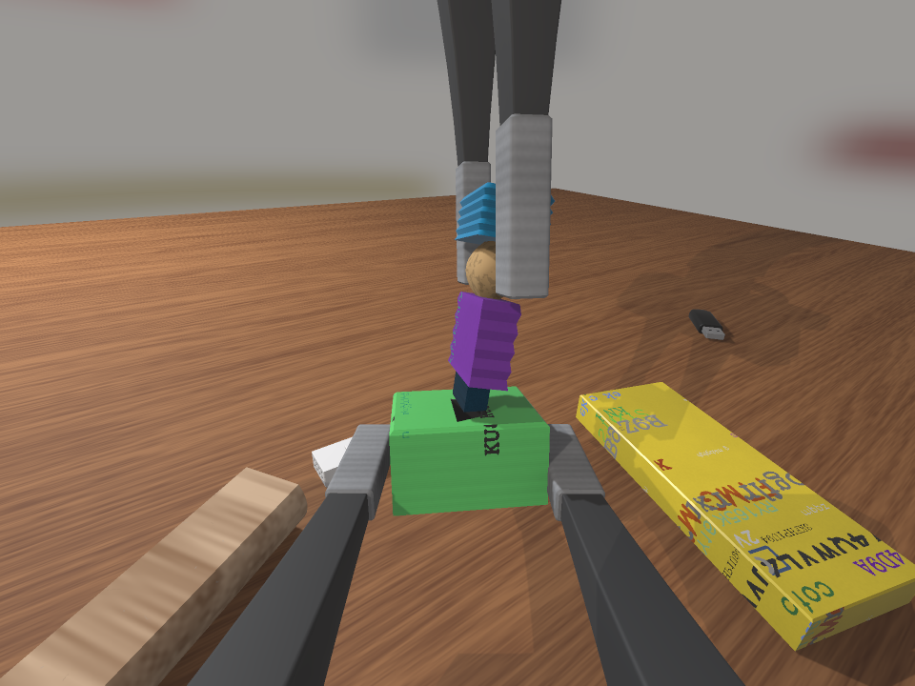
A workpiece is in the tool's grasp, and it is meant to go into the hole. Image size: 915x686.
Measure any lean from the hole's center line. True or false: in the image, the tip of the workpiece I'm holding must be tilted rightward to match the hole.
True
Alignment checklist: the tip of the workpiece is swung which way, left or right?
left
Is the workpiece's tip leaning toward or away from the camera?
It's leaning toward the camera.
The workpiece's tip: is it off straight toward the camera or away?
Toward, by 3°.
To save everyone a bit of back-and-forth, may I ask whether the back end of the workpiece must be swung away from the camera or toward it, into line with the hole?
Toward
